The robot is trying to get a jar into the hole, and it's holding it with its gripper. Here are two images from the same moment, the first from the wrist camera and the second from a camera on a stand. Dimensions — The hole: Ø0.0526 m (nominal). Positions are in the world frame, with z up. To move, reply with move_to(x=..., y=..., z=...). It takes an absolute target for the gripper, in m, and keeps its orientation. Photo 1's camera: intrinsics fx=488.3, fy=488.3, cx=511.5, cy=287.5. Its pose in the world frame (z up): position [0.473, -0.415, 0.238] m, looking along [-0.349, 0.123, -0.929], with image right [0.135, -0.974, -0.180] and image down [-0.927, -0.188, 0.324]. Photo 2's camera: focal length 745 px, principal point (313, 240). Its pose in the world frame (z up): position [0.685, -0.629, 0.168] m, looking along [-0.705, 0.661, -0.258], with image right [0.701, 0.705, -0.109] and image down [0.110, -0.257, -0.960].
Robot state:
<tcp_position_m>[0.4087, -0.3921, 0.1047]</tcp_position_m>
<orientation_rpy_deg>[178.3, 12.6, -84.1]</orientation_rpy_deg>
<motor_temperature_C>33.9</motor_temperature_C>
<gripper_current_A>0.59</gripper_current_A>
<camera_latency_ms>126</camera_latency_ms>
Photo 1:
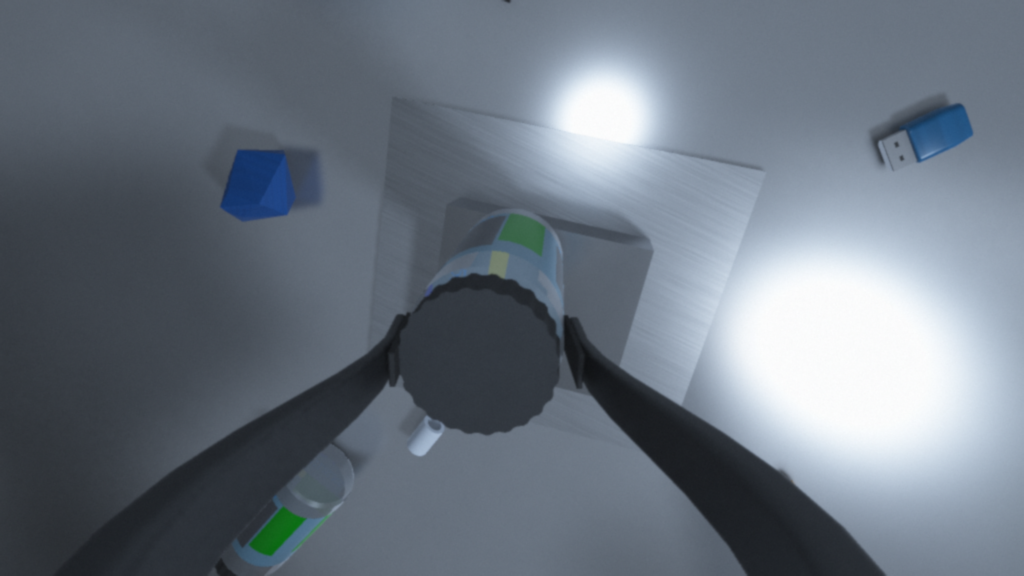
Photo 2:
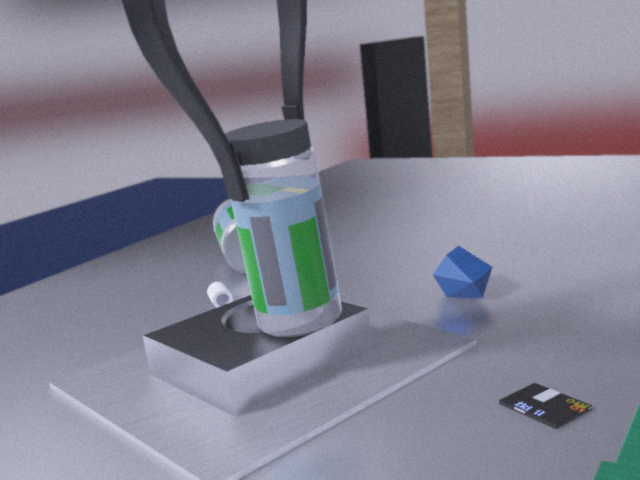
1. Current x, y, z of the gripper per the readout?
[0.4087, -0.3921, 0.1047]

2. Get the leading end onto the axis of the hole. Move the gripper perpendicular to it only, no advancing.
move_to(x=0.3836, y=-0.3898, z=0.1047)
